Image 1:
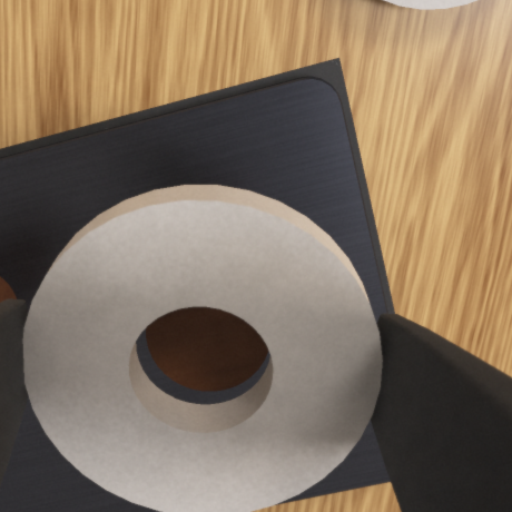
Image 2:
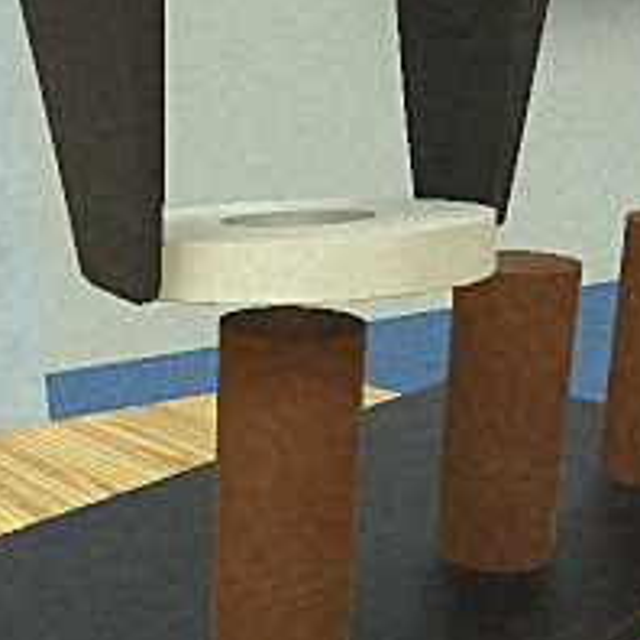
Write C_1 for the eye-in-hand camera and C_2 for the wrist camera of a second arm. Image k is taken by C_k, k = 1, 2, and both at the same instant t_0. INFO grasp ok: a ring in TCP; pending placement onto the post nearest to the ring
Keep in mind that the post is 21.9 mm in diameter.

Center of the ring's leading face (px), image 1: (203, 346)
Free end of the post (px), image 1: (208, 334)
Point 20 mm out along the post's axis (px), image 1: (200, 386)
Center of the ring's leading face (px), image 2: (300, 275)
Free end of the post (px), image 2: (292, 322)
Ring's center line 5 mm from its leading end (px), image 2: (299, 240)
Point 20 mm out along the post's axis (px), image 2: (298, 183)
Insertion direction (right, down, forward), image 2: [-0.01, 0.93, 0.36]
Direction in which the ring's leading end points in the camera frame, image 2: [0.05, 0.95, 0.30]
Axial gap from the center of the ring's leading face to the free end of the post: 7 mm
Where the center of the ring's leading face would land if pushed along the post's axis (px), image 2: (298, 323)
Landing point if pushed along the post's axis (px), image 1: (206, 330)
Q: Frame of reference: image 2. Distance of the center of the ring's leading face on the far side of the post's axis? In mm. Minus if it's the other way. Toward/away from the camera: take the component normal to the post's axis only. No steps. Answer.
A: 0
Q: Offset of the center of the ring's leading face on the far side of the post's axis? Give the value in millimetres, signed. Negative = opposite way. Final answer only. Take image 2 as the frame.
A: 0
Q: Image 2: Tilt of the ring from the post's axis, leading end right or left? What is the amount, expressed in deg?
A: Right, 4°
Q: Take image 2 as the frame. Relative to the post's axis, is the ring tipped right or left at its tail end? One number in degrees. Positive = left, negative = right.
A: 4
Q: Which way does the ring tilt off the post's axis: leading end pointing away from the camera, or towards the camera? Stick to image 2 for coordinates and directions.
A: Towards
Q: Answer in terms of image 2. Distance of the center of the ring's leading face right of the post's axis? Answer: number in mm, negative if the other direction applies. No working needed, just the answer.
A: 1
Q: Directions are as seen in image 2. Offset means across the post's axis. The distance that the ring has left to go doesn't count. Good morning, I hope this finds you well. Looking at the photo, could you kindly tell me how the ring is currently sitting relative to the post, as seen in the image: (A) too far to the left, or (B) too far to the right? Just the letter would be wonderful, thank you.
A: B
